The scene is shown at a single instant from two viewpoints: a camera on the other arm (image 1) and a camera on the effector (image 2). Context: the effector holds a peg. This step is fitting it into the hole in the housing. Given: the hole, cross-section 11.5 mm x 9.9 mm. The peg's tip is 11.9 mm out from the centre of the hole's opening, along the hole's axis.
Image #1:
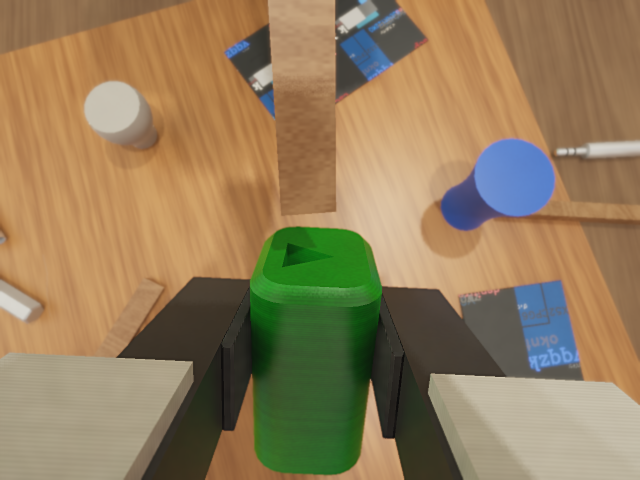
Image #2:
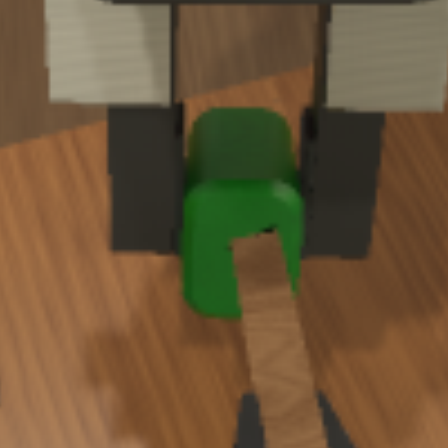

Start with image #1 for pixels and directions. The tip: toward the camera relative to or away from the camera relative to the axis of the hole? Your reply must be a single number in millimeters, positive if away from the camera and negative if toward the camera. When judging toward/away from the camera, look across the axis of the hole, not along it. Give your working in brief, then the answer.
Image #1: tip at (306, 209), hole at (301, 255)
Image #2: tip at (256, 247), hole at (257, 249)
Let g be the gap along the axis, d the offset away from image #1's camera, and s the offset to the right in image #1
s ≈ 0.6 mm
In image #1 it looks 7.9 mm out along the axis: 0.9 g + 0.43 d = 7.9
In image #2 it looks -0.4 mm out along the axis: 0.46 g + 0.89 d - 0.05 s = -0.4
Solving: g = 11.9 mm, d = -6.6 mm
Final answer: -6.6

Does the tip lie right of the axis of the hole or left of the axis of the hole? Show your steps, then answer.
Tip at (306, 209), hole at (301, 255)
Gap along the axis ≈ 11.9 mm
Pushed straight in, it lands at (304, 270)
Its miss has a component of 3.4 px right
Scale that way ≈ 5.2 px/mm
Offset = 3.4 / 5.2 = 0.7 mm
Final answer: right

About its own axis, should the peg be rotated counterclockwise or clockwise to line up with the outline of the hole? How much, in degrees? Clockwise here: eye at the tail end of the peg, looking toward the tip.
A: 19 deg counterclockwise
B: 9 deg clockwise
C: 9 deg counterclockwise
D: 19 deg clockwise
A

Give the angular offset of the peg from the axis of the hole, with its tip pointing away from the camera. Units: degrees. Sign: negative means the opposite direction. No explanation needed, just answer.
-2
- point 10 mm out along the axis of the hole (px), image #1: (303, 207)
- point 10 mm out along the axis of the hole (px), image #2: (259, 272)
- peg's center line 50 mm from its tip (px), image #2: (285, 400)
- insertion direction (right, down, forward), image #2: [0.07, -0.33, 0.94]
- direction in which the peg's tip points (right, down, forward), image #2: [0.00, -0.36, 0.93]
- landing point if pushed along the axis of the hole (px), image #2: (254, 220)

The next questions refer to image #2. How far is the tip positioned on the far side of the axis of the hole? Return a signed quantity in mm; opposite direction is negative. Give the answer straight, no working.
-6.5

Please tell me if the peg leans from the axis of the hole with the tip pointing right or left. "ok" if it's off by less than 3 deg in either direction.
left
